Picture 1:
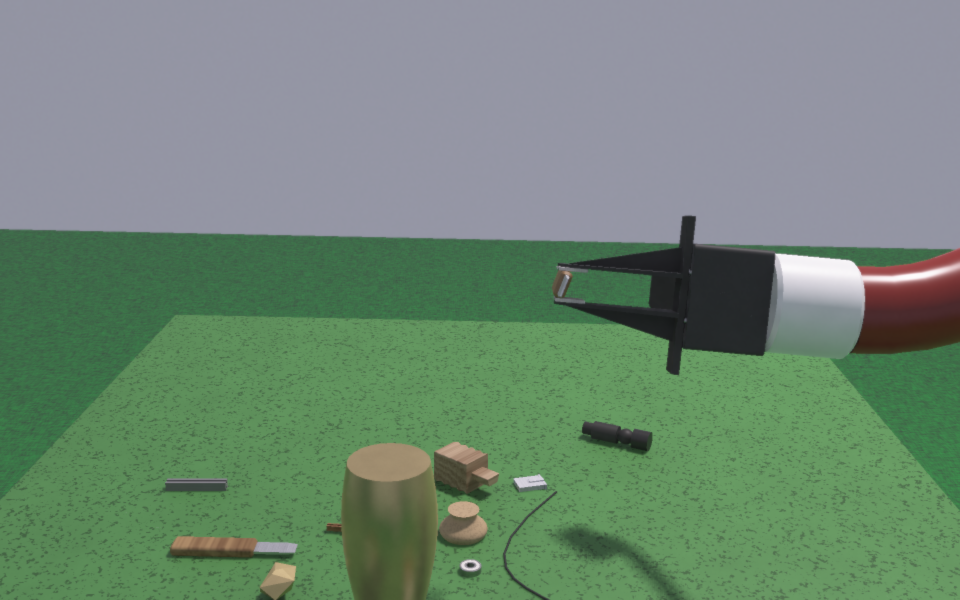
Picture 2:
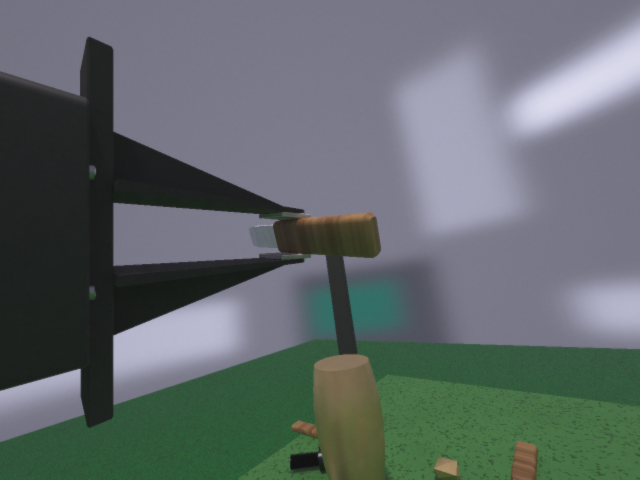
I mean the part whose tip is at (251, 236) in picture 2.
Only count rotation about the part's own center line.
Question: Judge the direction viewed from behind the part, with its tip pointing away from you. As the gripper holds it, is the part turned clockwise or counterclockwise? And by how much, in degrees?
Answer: counterclockwise, 16.3°

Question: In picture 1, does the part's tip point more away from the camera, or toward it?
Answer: toward

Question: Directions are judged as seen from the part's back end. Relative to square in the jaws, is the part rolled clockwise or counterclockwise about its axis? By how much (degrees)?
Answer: counterclockwise, 16.3°
